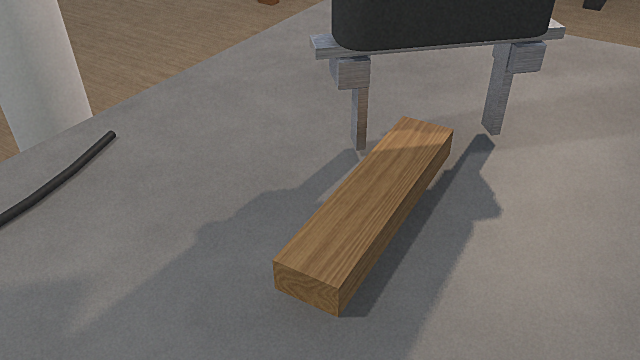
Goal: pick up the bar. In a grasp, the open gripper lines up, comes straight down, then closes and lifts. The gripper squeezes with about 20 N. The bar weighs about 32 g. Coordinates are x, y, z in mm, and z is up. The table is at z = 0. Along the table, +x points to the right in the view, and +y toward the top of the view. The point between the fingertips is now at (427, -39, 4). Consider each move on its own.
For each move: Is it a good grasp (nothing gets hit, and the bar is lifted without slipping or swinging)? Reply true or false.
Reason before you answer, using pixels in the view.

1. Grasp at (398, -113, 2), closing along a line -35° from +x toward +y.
Open fingertips: (319, 202) and (462, 265)
Their height above the table: 2 mm
Way in: clear.
The fingers overlap it by 14 mm from their tips.
Width at the pads: 29 mm
Once gripped, the pads press on it about 5° from head-on.
Weight: about 32 g
Center of mass: (376, 197), 12 mm horizontally from the middle of where it's gripped
The pads can hold that.
Answer: true

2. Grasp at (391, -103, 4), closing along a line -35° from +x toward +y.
Open fingertips: (303, 186) and (440, 244)
Their height above the table: 4 mm
Way in: clear.
The fingers overlap it by 11 mm from their tips.
Width at the pads: 28 mm
Once gripped, the pads press on it head-on.
Weight: about 32 g
Center of mass: (376, 197), 8 mm horizontally from the middle of where it's gripped
The pads can hold that.
Answer: true

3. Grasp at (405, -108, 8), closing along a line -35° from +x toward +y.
Open fingertips: (333, 185) and (478, 245)
Their height above the table: 8 mm
Way in: clear.
The fingers overlap it by 8 mm from their tips.
Width at the pads: 28 mm
Once gripped, the pads press on it head-on.
Weight: about 32 g
Center of mass: (376, 197), 4 mm horizontally from the middle of where it's gripped
The pads can hold that.
Answer: true

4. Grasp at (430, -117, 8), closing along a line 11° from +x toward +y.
Open fingertips: (384, 238) and (542, 216)
Their height above the table: 8 mm
Way in: a finger hits the bar at (370, 216).
Answer: false

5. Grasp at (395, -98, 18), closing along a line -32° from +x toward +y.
Open fingertips: (310, 156) and (455, 206)
Their height above the table: 18 mm
Way in: clear.
Between the pads: nothing. They close 3 mm short of it.
Answer: false
